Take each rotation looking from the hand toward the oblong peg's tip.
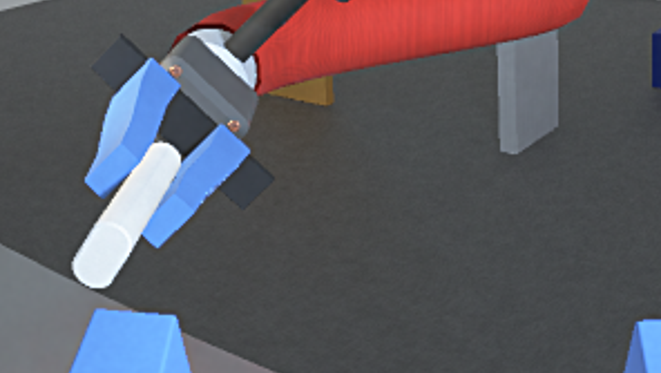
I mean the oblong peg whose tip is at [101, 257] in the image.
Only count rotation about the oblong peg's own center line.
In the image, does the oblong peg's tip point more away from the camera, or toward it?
Toward
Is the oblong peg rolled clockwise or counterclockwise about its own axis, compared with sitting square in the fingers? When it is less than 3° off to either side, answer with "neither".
Clockwise
